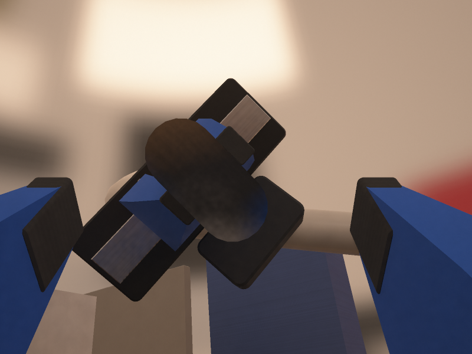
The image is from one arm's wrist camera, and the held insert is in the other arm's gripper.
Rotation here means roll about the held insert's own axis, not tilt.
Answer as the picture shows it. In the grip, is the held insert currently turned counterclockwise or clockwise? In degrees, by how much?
clockwise, 3 deg
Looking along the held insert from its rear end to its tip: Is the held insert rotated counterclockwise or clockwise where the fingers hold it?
counterclockwise
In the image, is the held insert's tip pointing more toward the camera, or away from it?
toward
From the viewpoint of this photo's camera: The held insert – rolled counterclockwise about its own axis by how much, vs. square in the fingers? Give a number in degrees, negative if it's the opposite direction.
-3
